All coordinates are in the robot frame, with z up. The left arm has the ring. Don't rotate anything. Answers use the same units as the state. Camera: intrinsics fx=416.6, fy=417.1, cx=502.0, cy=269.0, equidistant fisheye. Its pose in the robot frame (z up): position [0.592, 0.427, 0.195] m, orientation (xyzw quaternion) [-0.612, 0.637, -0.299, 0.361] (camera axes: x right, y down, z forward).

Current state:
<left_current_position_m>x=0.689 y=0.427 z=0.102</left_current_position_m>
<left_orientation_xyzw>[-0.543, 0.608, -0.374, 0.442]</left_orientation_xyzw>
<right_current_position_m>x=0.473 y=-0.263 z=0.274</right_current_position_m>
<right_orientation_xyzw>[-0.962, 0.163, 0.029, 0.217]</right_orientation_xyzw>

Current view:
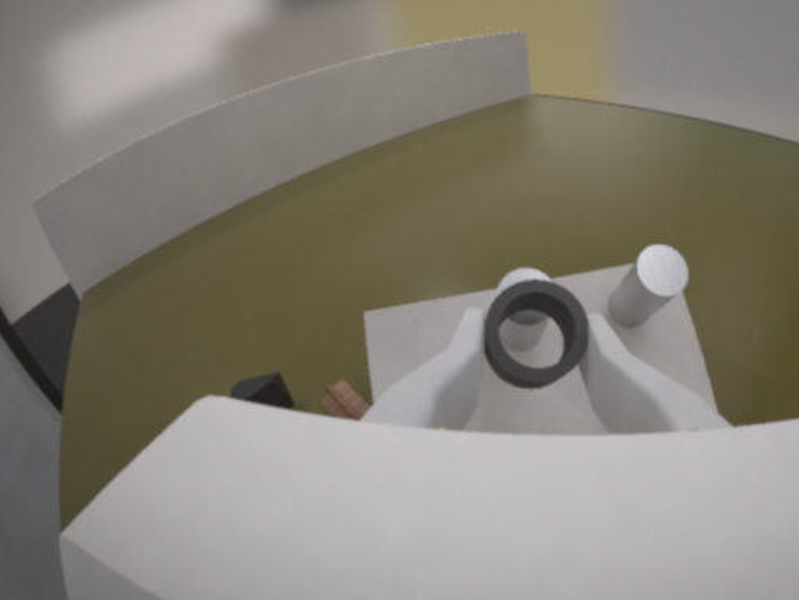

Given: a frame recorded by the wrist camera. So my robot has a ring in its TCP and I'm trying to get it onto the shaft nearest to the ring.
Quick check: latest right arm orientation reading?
[-0.962, 0.163, 0.029, 0.217]
